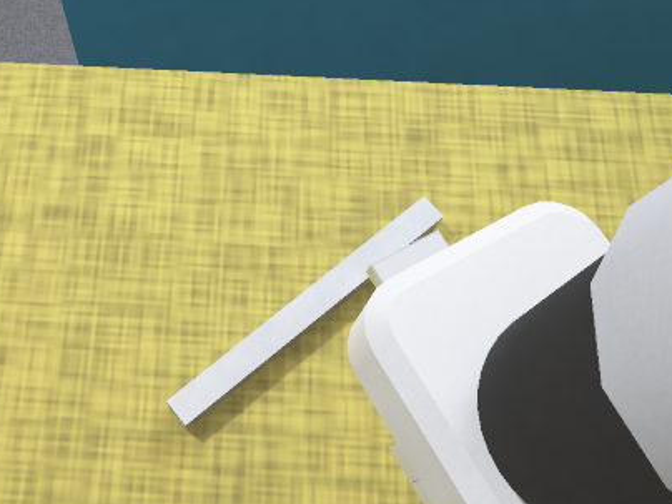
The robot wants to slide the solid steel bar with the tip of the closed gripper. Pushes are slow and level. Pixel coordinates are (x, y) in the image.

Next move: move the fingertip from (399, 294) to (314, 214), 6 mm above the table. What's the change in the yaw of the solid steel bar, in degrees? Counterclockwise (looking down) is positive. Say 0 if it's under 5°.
34
